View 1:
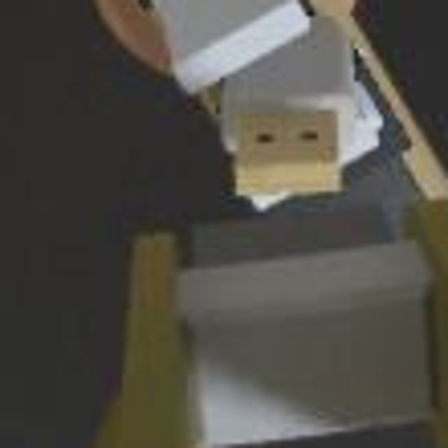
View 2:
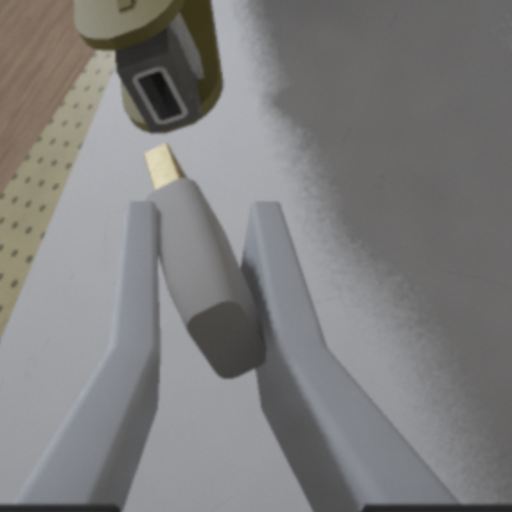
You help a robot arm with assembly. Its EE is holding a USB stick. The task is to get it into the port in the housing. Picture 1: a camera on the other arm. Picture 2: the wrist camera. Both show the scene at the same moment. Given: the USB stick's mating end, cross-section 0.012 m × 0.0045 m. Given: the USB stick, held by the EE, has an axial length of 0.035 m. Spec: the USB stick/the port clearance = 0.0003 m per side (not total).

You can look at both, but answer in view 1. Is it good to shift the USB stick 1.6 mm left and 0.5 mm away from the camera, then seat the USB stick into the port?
No. Tilt the USB stick's rear end 7.6° left and 10.3° away from the camera, pivoting on its leading end. Roll it 2.2° clockwise, as seen from its rear end. Then make that move, and guide it straight in.

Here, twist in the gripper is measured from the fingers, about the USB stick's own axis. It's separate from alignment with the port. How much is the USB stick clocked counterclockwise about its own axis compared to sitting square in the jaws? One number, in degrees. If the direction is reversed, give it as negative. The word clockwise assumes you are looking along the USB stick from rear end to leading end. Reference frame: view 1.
26.4

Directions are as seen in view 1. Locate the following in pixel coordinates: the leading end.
(287, 179)

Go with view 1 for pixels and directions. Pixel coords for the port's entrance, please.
(291, 262)

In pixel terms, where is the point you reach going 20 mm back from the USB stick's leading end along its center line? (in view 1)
(289, 95)

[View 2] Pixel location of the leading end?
(169, 171)

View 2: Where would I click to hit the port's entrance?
(160, 96)

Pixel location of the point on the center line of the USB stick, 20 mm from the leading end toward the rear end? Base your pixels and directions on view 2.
(198, 255)

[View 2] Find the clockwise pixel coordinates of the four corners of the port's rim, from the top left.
(136, 78), (160, 69), (183, 113), (160, 121)

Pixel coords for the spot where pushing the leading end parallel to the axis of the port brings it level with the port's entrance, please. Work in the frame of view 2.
(160, 90)

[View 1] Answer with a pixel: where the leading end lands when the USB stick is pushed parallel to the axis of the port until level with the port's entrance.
(305, 255)
